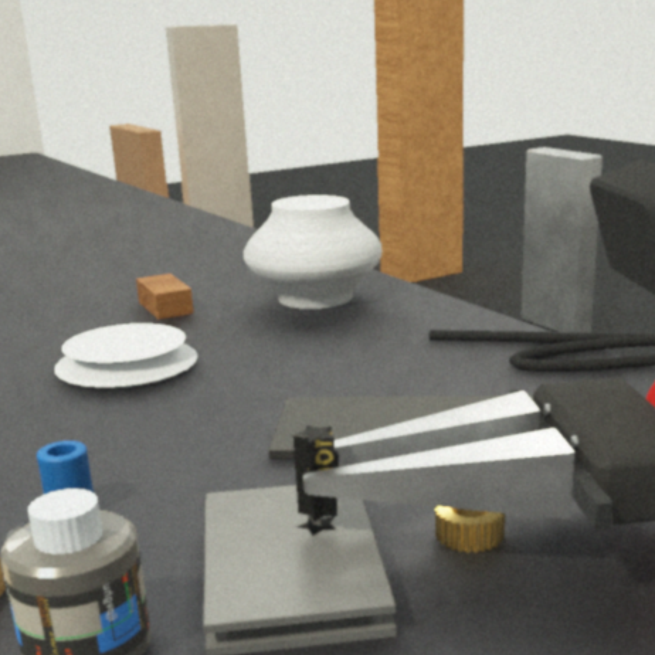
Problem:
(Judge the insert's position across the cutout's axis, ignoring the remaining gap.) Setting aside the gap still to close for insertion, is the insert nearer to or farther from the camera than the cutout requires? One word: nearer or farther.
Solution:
nearer
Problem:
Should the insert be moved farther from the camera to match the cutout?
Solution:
Yes
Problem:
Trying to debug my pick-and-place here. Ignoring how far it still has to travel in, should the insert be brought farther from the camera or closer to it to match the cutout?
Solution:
Farther
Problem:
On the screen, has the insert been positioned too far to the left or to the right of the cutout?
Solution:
It has been positioned too far to the right.
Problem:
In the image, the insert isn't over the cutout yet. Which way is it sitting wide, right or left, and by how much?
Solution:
Right, 1 mm
